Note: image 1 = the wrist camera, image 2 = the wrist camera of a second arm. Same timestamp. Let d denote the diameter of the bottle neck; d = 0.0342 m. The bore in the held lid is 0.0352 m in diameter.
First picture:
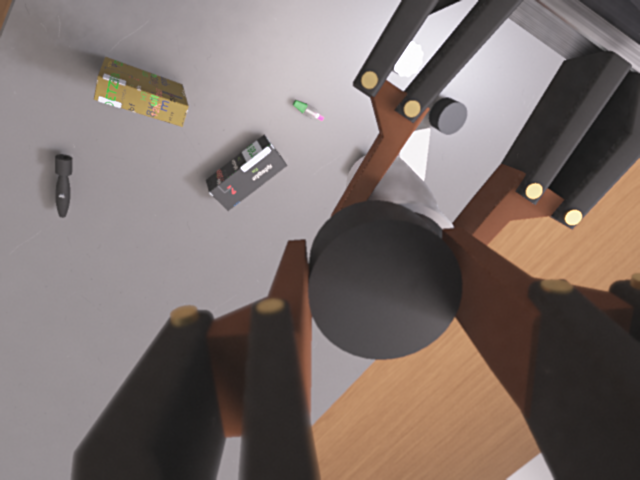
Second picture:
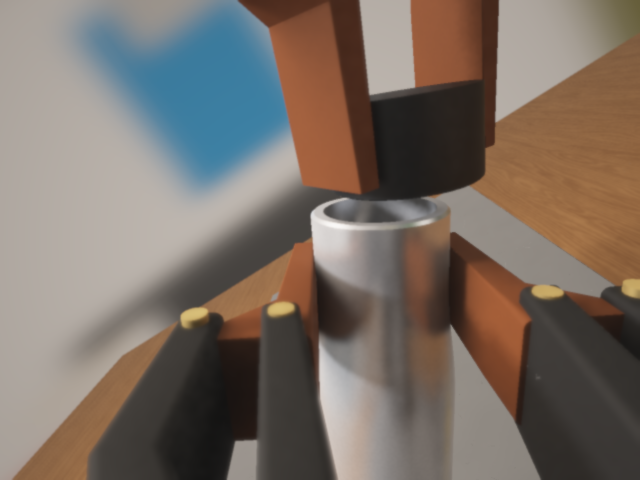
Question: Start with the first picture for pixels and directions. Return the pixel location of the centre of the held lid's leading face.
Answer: (372, 262)
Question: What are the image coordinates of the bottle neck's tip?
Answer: (403, 255)
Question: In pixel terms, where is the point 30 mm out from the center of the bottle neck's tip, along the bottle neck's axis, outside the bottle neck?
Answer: (417, 298)
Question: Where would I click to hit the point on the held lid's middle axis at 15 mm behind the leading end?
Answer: (380, 283)
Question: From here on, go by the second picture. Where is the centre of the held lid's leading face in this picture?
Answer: (404, 178)
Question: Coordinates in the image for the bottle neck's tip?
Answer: (378, 207)
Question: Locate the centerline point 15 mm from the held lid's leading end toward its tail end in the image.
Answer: (399, 119)
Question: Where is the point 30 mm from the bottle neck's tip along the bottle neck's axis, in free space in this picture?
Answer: (375, 79)
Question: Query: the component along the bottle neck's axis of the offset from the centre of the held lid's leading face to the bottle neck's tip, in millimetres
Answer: 5.7
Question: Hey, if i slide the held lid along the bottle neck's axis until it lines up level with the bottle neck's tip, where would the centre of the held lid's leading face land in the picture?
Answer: (404, 200)
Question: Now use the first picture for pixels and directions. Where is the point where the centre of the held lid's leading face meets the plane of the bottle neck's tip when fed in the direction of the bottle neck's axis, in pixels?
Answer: (372, 255)
